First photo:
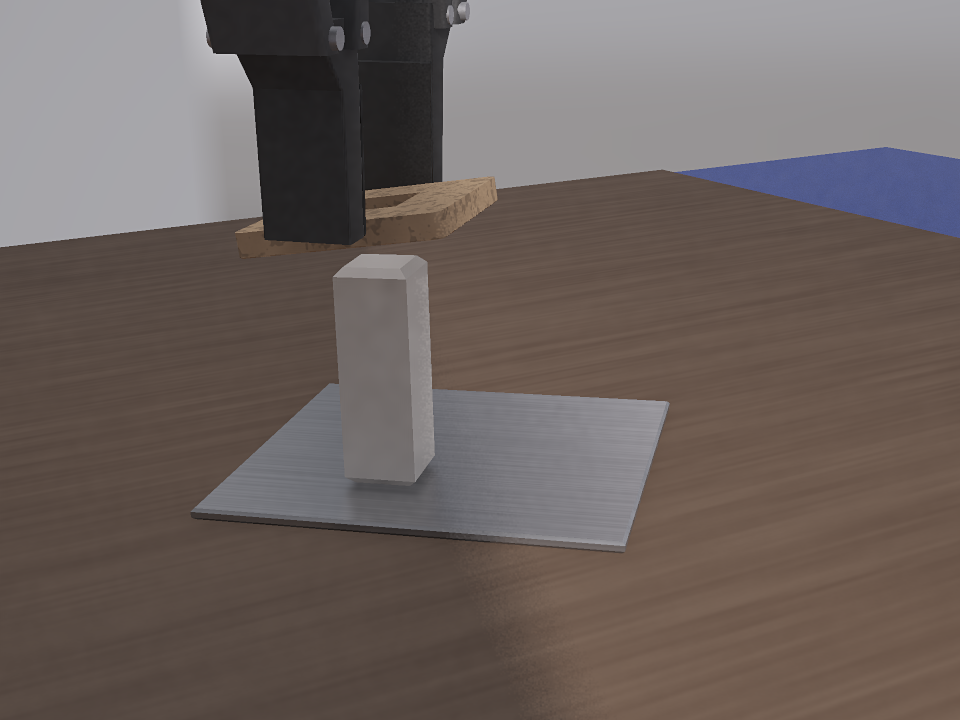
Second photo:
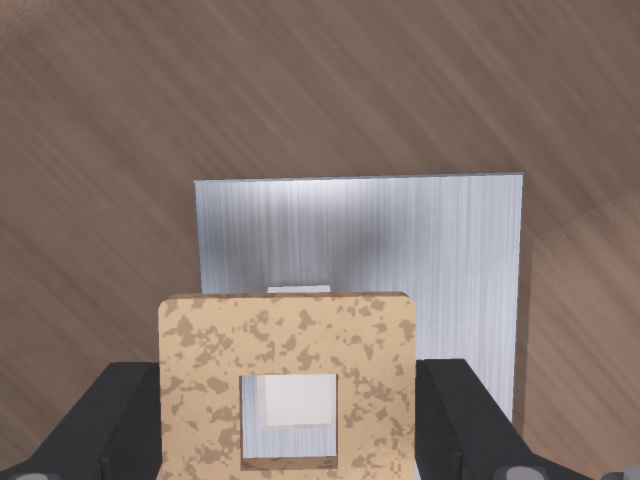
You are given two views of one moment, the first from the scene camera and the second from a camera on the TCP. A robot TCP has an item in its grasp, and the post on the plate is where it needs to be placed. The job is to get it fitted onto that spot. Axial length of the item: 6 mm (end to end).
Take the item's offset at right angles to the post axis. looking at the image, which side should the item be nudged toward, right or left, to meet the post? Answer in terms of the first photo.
right
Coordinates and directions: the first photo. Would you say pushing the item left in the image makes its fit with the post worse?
Yes
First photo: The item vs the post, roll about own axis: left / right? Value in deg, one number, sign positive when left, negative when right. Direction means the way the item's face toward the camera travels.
1
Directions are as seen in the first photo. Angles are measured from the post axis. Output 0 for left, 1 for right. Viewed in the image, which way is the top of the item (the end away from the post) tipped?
0
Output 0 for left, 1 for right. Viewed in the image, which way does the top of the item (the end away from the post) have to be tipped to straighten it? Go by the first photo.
1
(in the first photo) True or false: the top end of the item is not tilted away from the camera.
False
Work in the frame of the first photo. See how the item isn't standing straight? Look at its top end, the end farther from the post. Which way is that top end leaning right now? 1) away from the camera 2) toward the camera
1
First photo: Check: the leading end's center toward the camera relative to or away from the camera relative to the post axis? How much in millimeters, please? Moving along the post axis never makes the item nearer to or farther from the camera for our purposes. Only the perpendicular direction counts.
toward, 1 mm
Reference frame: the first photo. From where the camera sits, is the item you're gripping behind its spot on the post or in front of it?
In front
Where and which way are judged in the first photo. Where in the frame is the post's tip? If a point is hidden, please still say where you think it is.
[380, 261]
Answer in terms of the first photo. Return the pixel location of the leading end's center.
[374, 228]
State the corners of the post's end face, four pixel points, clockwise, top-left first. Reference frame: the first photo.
[342, 267], [361, 253], [416, 255], [399, 268]
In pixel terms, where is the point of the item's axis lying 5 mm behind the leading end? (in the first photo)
[371, 207]
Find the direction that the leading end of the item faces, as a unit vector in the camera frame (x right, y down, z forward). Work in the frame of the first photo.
[0.15, 0.96, 0.26]
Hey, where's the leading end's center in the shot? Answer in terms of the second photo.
[289, 411]
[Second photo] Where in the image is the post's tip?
[298, 394]
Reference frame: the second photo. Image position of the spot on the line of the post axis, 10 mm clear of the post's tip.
[297, 417]
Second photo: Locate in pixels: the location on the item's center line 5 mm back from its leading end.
[289, 421]
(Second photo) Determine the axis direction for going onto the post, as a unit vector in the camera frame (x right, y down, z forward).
[-0.02, -0.21, 0.98]
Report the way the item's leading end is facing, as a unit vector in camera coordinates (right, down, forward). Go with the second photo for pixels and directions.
[-0.04, -0.09, 1.00]
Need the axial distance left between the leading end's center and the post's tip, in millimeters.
8 mm
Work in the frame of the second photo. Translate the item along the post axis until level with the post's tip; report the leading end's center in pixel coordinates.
[290, 393]
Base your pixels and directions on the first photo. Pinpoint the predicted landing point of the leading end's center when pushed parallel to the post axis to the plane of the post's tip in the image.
[376, 262]
